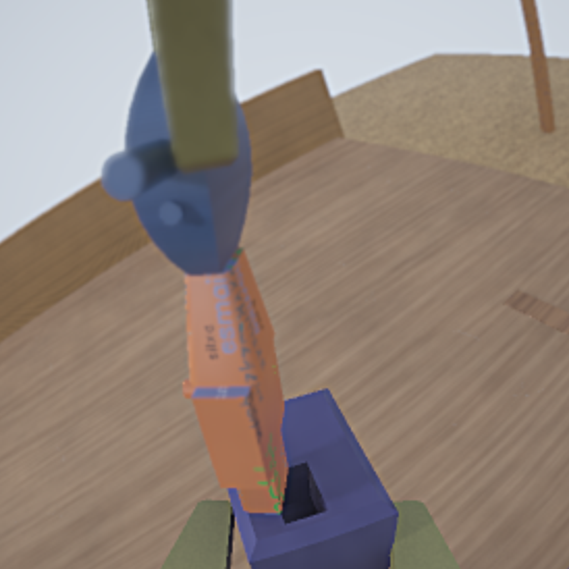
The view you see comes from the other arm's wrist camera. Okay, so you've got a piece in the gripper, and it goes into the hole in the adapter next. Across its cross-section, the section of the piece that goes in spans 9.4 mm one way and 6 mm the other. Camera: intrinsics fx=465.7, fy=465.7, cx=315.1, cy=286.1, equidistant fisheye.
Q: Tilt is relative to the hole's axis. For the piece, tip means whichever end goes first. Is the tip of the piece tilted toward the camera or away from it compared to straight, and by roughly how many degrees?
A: Toward the camera, 8°
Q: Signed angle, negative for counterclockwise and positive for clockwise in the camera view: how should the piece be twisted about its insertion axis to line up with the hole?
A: -23°
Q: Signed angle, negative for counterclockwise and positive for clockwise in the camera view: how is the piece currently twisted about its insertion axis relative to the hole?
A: 23°
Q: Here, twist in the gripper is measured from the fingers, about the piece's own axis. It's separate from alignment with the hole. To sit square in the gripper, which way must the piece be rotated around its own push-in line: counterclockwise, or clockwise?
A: It must be rotated counterclockwise, by 23 degrees.
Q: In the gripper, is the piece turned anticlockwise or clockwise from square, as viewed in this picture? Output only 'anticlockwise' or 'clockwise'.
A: clockwise
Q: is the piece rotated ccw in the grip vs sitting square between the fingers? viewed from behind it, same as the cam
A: no
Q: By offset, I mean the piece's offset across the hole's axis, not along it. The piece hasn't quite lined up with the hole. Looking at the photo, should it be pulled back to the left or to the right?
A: It should be pulled back to the right.
